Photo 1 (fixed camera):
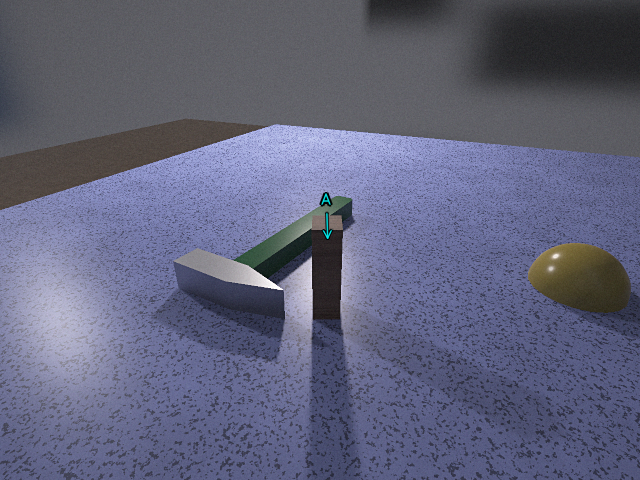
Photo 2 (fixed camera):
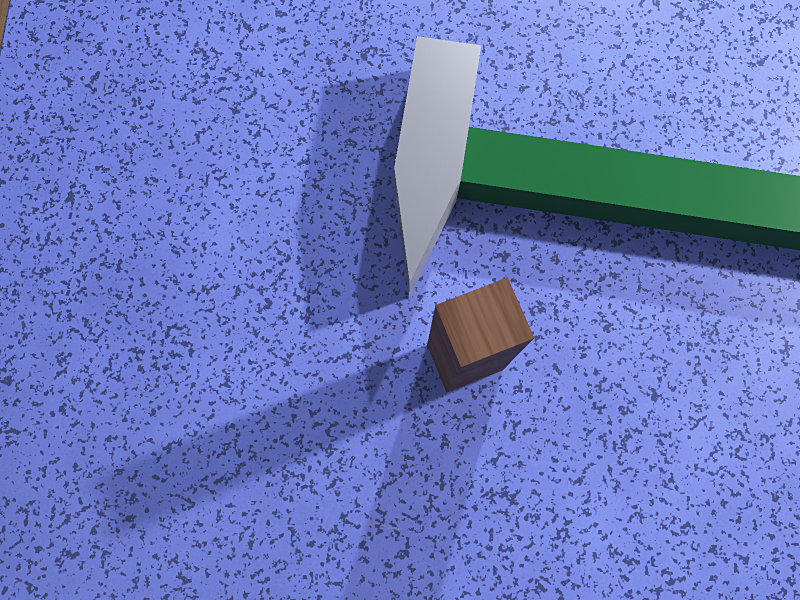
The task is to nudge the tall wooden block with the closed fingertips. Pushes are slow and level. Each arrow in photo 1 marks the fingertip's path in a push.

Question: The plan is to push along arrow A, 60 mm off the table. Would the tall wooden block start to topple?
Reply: Yes
